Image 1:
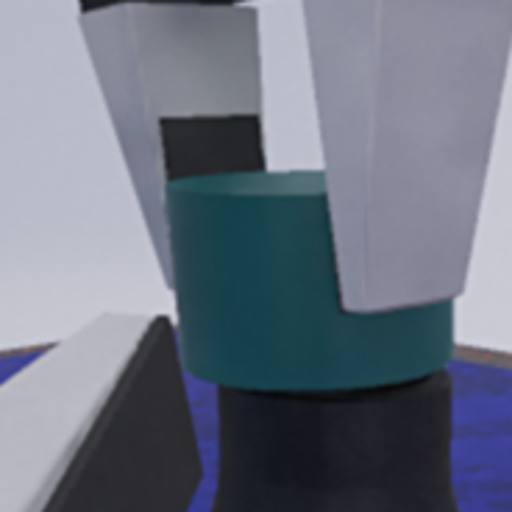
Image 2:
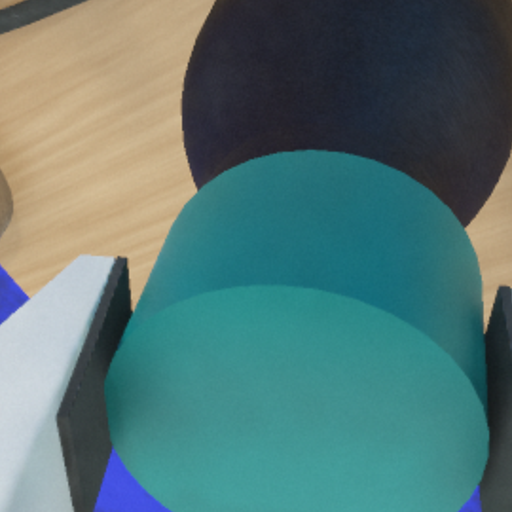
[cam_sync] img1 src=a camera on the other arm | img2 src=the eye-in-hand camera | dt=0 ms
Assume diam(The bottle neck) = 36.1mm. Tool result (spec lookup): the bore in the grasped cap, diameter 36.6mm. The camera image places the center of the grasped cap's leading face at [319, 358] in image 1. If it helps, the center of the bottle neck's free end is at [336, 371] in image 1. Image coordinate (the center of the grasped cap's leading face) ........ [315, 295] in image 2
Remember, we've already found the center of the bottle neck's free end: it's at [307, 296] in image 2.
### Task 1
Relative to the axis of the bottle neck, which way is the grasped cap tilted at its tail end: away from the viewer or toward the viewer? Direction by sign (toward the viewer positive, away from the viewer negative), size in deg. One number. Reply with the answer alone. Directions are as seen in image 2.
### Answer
3
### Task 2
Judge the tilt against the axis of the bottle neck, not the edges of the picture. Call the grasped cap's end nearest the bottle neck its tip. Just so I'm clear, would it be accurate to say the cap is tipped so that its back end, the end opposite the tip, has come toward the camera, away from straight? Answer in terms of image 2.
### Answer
Yes
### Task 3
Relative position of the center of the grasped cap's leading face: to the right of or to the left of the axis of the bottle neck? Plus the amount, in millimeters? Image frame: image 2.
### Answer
Right, 1.1 mm
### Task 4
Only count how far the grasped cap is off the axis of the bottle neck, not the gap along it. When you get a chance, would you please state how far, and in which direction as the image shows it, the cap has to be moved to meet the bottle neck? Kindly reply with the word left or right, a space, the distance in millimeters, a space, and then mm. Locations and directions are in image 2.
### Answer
left 1.1 mm
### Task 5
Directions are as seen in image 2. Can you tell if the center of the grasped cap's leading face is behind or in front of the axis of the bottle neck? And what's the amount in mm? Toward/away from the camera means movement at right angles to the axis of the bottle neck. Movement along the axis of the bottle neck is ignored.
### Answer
In front, 2.2 mm
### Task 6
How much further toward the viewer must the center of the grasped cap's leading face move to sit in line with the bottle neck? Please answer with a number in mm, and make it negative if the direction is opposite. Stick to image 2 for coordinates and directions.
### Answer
-2.2
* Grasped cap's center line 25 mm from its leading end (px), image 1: [310, 189]
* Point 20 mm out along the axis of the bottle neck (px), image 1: [336, 238]
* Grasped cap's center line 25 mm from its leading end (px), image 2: [289, 433]
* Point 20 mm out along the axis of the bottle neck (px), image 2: [284, 405]
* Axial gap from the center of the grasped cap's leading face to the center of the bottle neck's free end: 2.0 mm
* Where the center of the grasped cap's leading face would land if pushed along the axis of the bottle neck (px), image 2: [317, 285]
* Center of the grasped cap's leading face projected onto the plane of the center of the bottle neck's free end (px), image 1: [320, 371]
